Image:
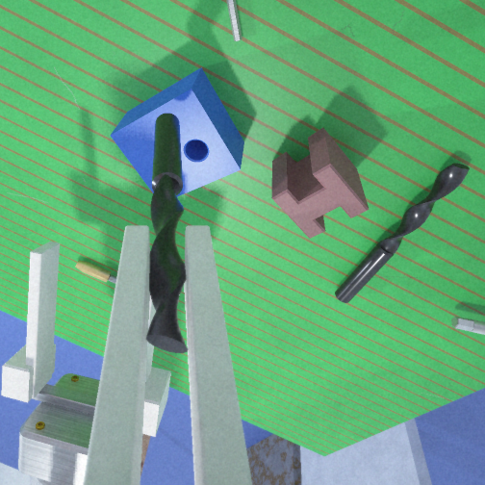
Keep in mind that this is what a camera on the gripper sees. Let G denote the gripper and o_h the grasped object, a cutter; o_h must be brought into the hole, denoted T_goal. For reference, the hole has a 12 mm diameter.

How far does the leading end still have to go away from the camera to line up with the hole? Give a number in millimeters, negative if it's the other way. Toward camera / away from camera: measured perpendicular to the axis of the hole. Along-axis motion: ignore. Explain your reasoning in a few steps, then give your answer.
Leading end at (167, 123), hole at (196, 150)
Gap along the axis ≈ 15.6 mm
Pushed straight in, it lands at (174, 109)
Its miss has a component of 29.2 px closer to the camera
Scale that way ≈ 1.78 px/mm
Offset = 29.2 / 1.78 = 16.4 mm
Answer: 16.4

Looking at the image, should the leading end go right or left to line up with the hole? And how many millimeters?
18.3 mm right
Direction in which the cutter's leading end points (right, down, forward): [0.00, -0.62, 0.79]
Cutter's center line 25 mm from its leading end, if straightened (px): (154, 148)
